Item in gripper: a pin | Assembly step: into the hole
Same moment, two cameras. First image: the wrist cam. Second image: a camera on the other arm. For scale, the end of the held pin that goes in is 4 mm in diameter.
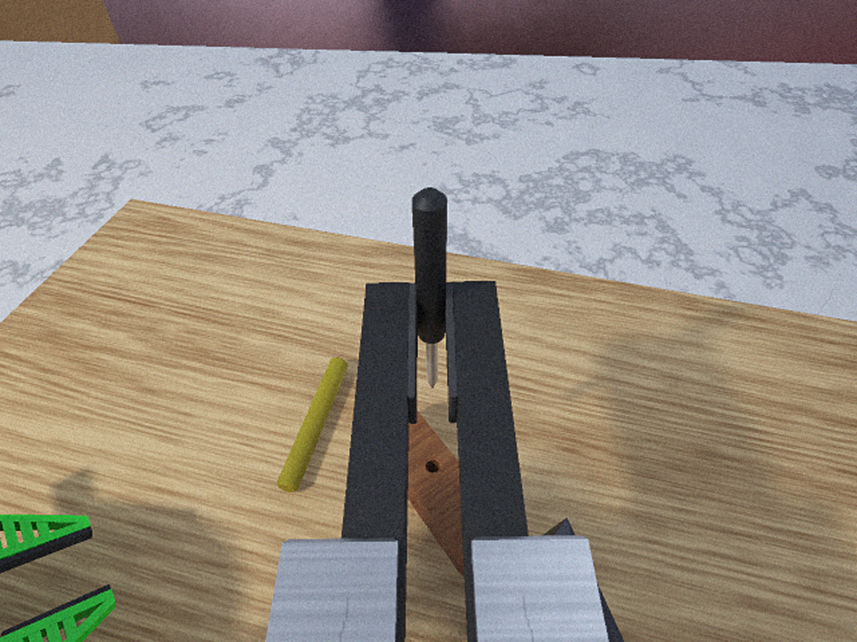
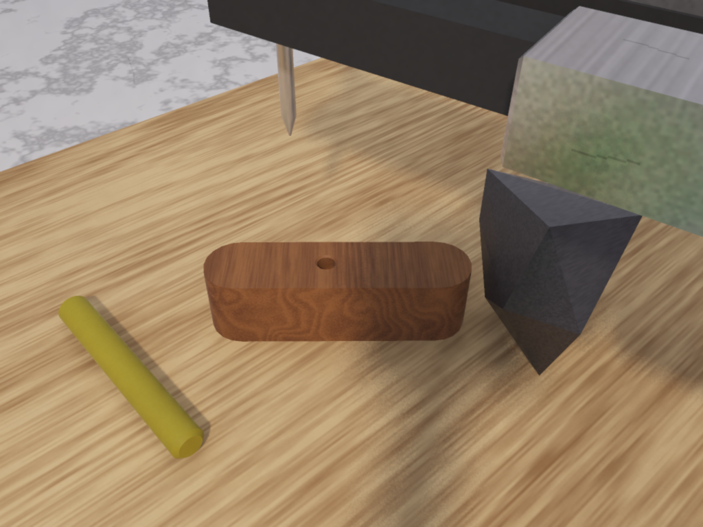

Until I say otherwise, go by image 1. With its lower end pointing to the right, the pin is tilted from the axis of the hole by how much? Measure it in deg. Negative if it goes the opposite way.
1
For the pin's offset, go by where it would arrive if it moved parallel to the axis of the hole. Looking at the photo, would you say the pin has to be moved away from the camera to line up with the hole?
No
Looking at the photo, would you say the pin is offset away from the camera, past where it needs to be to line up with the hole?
Yes
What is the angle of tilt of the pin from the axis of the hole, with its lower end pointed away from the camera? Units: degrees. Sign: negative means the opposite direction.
1
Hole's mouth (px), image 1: (432, 465)
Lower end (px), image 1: (432, 388)
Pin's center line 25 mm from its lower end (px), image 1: (431, 345)
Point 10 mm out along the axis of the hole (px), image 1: (433, 454)
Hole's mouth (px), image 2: (326, 262)
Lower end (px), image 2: (290, 135)
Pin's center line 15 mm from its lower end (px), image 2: (286, 83)
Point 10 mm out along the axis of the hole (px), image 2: (325, 236)
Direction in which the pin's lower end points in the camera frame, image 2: [-0.01, 0.74, 0.67]
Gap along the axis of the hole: 3.96 cm
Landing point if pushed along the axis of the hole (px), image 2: (297, 249)
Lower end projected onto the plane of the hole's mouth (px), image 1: (431, 441)
